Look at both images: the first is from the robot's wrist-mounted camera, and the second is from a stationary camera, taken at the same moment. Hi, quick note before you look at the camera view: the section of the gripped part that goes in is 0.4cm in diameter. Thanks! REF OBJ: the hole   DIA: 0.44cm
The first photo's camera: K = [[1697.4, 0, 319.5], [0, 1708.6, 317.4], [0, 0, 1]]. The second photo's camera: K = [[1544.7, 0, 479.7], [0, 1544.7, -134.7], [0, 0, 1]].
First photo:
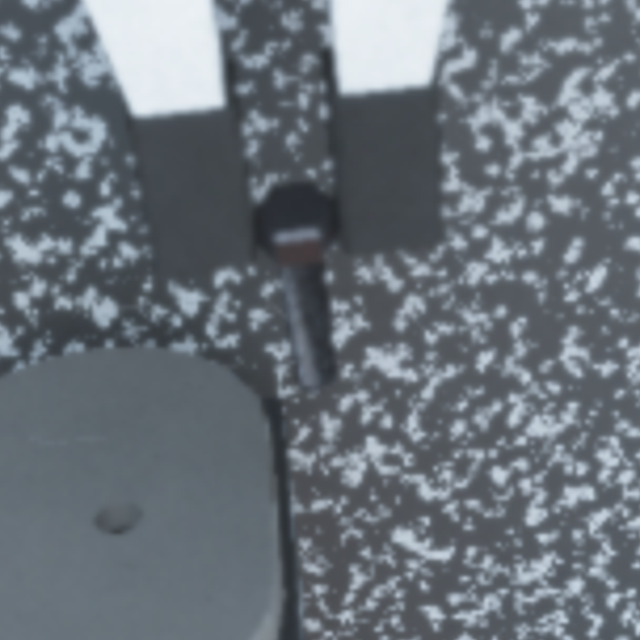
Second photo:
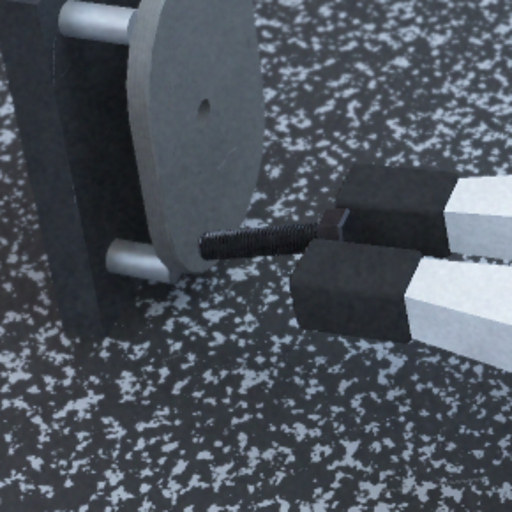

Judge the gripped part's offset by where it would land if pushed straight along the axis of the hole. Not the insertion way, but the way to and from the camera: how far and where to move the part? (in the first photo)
5 mm closer to the camera
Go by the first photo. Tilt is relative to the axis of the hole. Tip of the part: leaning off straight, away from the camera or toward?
Away
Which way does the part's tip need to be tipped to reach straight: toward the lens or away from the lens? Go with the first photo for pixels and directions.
Toward the lens, by 16°.
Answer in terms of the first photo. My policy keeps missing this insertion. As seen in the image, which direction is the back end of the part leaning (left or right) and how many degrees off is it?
Left, 2 degrees
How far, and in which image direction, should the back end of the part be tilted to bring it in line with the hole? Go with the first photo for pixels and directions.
2° to the right
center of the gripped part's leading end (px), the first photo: [316, 376]
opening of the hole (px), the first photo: [118, 517]
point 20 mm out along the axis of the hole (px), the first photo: [79, 339]
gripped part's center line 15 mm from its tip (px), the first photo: [301, 270]
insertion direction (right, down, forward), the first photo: [0.10, 0.82, 0.57]
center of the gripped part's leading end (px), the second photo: [205, 246]
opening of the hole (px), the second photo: [203, 114]
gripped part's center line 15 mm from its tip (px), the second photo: [300, 239]
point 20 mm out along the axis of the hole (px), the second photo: [330, 133]
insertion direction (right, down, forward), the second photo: [-0.96, -0.10, 0.26]
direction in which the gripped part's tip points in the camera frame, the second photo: [-0.91, 0.16, 0.38]
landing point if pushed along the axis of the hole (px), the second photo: [148, 236]
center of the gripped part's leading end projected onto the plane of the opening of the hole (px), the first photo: [325, 448]
